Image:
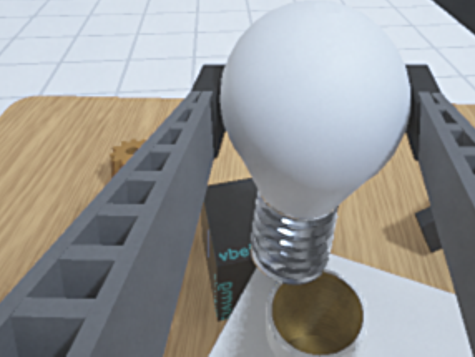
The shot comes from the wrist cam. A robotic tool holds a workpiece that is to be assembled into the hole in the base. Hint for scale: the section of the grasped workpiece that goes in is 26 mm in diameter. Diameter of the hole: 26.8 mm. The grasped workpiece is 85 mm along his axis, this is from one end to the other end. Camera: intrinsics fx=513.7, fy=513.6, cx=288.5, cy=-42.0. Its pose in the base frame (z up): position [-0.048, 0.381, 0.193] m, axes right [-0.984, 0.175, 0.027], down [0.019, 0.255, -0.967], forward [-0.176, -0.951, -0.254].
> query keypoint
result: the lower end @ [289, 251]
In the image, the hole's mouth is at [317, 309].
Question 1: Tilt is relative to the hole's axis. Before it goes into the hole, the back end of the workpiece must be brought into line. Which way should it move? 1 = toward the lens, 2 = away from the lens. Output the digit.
2

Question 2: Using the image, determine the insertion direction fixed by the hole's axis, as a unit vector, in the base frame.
[0.00, 0.00, -1.00]

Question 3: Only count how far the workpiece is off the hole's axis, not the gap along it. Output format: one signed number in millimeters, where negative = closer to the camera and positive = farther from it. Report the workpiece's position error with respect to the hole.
17

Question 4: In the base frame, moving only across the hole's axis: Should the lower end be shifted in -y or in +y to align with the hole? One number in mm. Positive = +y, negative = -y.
19

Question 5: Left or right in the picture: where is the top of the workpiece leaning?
Right

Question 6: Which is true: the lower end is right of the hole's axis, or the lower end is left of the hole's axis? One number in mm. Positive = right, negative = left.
-9

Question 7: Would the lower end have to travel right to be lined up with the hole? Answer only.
Yes
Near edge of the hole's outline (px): [317, 355]
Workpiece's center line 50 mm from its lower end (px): [310, 117]
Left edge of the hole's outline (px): [271, 305]
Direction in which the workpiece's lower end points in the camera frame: [-0.12, 0.95, 0.28]
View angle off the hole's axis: 41°
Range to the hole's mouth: 18.0 cm
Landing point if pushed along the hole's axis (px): [289, 259]
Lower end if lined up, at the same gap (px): [317, 301]
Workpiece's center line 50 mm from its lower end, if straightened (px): [294, 113]
